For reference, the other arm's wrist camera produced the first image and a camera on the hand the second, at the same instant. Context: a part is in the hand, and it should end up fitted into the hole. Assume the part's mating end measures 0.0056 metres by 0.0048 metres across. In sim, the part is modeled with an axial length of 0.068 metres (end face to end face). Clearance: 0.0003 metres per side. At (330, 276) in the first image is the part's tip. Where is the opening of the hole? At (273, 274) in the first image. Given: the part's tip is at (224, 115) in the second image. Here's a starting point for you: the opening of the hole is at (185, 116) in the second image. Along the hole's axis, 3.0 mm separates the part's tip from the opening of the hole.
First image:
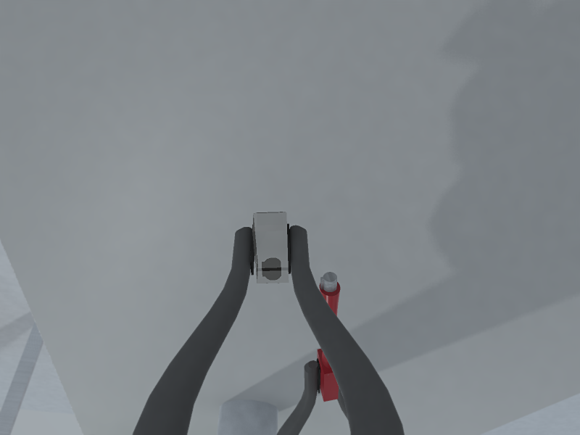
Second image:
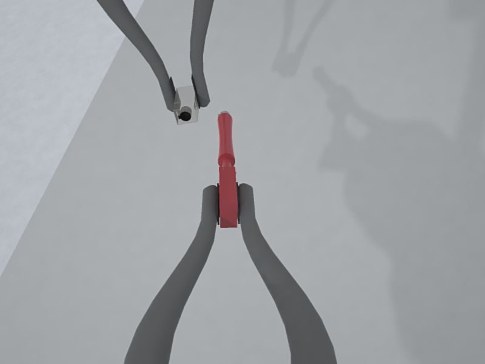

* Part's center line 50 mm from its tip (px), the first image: (327, 363)
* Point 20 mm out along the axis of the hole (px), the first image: (275, 313)
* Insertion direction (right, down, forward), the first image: [-0.02, -0.77, -0.64]
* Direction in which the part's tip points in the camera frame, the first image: [-0.03, -0.77, -0.63]
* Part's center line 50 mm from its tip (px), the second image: (227, 183)
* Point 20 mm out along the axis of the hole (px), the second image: (182, 140)
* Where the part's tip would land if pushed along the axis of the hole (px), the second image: (224, 111)
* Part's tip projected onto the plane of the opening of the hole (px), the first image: (330, 270)
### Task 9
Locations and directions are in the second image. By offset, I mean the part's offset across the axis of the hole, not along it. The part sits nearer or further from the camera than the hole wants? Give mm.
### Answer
Nearer, 4.2 mm.
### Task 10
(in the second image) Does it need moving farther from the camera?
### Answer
Yes.
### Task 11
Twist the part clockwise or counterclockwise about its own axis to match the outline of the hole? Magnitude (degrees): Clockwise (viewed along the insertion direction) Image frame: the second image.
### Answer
Counterclockwise, 10°
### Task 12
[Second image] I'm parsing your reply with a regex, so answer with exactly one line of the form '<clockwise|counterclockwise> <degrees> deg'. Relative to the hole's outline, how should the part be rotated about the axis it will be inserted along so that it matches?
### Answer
counterclockwise 10 deg
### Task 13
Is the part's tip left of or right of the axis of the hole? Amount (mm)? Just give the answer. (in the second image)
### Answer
Right, 18.7 mm
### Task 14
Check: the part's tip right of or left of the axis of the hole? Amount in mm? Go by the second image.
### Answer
Right, 18.7 mm
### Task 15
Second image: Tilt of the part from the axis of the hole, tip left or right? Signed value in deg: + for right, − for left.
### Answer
-1
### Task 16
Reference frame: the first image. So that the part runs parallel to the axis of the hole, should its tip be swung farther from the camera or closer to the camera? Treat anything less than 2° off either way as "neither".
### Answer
neither
